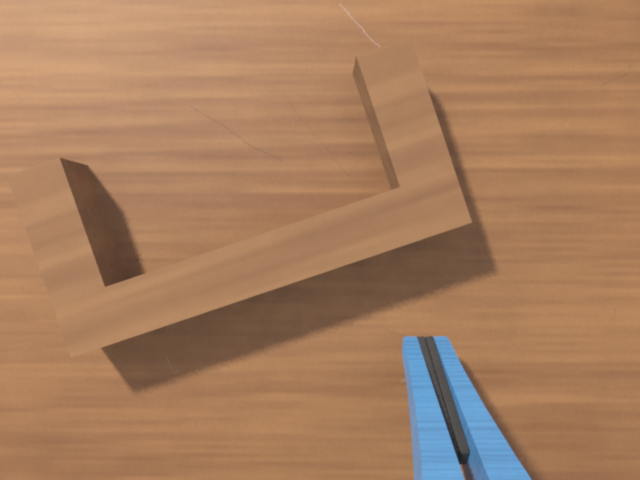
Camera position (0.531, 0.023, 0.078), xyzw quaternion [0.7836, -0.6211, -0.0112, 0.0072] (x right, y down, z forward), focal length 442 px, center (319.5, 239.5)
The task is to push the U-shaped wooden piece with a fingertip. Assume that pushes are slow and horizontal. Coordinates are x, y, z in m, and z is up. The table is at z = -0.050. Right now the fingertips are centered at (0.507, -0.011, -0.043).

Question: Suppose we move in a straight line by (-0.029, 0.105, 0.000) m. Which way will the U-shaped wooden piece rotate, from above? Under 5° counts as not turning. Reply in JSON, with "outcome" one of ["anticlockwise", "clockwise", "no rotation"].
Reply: {"outcome": "no rotation"}
